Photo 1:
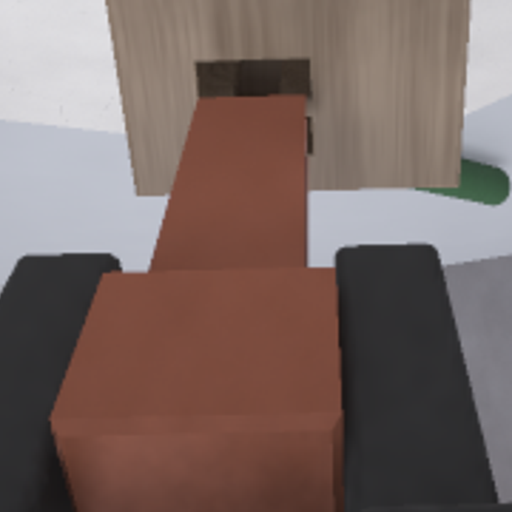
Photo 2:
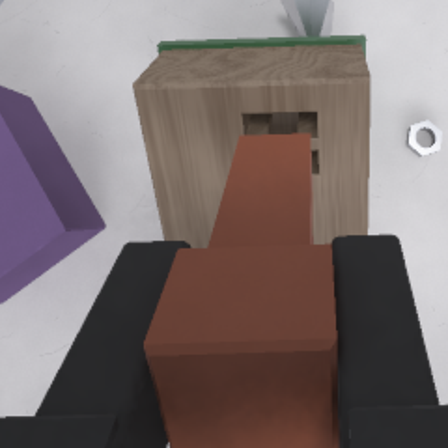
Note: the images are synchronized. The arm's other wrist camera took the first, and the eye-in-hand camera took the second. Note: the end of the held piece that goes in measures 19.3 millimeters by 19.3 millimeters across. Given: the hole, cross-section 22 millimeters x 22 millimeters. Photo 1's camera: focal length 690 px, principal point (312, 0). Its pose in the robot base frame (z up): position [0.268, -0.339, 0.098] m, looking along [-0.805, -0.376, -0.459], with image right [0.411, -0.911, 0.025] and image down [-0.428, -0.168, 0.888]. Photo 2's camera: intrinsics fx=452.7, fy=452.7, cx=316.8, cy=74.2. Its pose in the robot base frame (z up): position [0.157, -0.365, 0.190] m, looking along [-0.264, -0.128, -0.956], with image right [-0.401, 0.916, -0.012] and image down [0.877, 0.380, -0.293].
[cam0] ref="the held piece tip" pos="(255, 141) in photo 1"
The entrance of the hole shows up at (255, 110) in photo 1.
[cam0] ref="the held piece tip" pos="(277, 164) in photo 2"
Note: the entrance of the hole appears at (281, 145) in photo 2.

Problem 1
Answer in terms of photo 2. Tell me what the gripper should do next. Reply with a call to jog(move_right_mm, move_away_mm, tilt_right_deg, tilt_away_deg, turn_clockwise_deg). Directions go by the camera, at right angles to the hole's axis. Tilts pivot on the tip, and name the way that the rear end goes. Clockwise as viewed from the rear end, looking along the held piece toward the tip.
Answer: jog(0.6, 0.2, 0, 0, 0)
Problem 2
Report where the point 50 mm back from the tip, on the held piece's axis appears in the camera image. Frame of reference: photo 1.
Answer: (223, 388)
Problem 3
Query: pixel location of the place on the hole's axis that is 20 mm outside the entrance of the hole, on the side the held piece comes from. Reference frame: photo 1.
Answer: (247, 172)
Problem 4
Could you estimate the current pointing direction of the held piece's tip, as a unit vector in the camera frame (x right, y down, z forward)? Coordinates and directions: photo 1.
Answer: [0.00, -0.39, 0.92]
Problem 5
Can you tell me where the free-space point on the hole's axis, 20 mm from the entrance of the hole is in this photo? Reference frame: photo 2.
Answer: (276, 186)
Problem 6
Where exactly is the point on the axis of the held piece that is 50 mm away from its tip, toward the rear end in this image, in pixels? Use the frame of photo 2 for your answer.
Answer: (258, 324)
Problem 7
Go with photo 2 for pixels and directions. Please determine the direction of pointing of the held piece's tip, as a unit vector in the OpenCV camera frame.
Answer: [-0.01, -0.39, 0.92]
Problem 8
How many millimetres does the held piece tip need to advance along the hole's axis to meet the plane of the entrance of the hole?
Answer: 10.3 mm
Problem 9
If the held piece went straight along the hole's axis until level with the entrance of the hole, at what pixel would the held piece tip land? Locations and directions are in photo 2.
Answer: (279, 144)
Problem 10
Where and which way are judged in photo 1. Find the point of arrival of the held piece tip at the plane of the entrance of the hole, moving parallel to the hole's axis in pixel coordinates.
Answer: (258, 111)
